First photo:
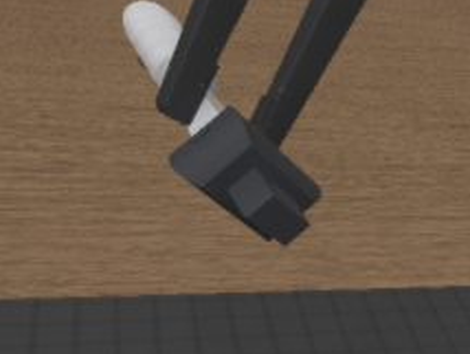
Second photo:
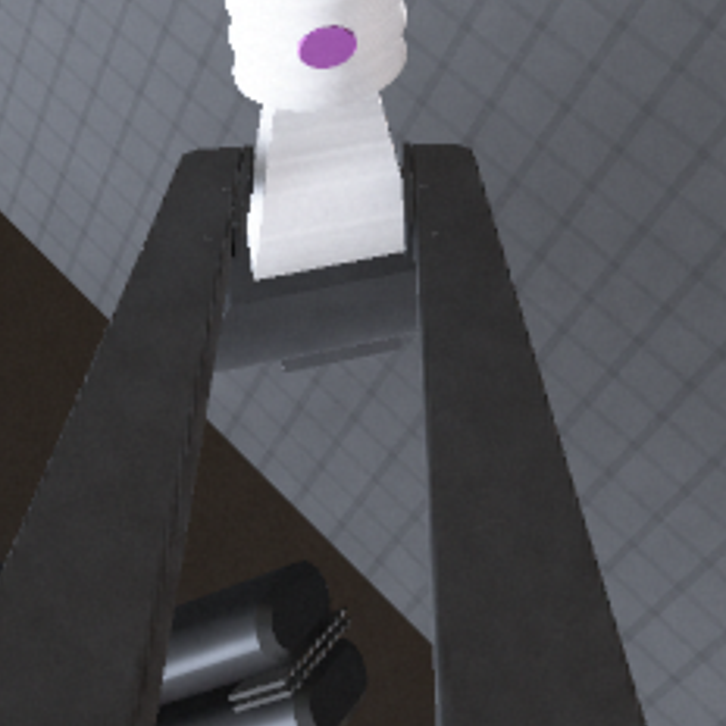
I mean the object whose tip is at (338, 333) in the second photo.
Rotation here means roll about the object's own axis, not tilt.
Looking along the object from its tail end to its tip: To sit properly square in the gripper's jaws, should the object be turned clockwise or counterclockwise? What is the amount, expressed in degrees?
11° clockwise
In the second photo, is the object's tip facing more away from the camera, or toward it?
away
